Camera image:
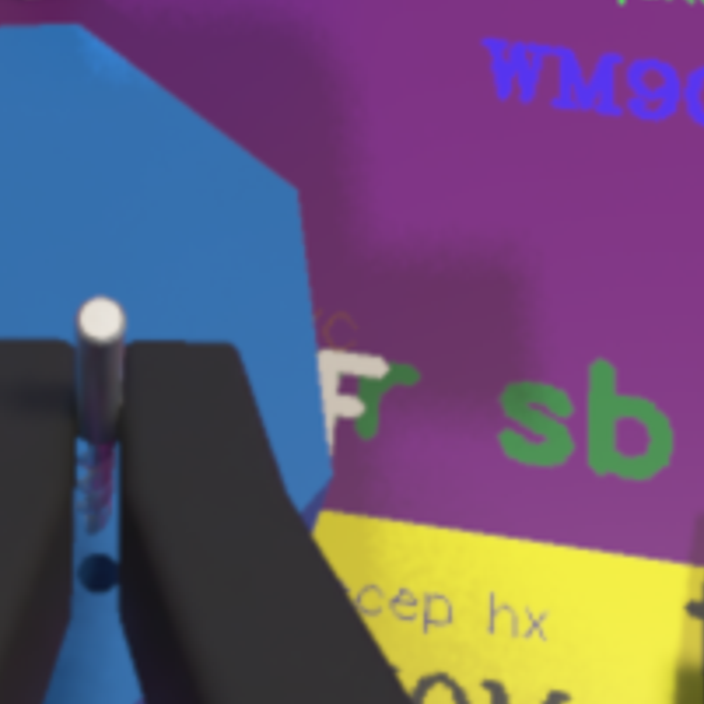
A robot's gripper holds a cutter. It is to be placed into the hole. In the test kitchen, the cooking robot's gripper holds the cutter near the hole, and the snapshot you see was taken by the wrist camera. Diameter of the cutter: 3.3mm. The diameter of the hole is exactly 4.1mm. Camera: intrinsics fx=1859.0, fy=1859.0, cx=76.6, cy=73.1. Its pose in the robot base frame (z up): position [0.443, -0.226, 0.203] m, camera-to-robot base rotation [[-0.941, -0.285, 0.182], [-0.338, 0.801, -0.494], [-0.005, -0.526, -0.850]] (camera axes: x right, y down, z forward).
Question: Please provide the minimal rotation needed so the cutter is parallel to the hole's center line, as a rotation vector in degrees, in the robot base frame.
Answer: [5, 2, 0]
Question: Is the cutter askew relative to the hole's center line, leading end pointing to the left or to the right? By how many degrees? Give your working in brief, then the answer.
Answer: Leading end at [94, 518]
50 mm back along its center line: [99, 353]
If it were straight, that would be at [96, 289]
The difference has a component of 4.3 px to the right
At about 14.36 px/mm, that's 4.3 / 14.36 = 0.3 mm
Its back end leans asin(0.3 / 50) = 0° that way
=> 0°
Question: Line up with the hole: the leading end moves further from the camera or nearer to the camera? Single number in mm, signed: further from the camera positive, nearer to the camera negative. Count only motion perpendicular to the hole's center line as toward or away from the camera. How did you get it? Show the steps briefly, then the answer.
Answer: Leading end at [94, 518], hole at [98, 573]
Gap along the axis ≈ 9.1 mm
Pushed straight in, it lands at [93, 548]
Its miss has a component of 24.6 px further from the camera
Scale that way ≈ 10.19 px/mm
Offset = 24.6 / 10.19 = 2.4 mm
=> -2.4
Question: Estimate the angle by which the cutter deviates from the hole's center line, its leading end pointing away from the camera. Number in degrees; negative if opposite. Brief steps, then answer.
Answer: If it were straight, the cutter would be seen about 18° from end-on
It's seen about 13° from end-on
Its back end leans 18 - 13 = 5° nearer to the camera, so its leading end points further from the camera
=> +5
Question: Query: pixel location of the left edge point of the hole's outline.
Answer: [77, 572]
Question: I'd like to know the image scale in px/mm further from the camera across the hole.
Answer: 10.3
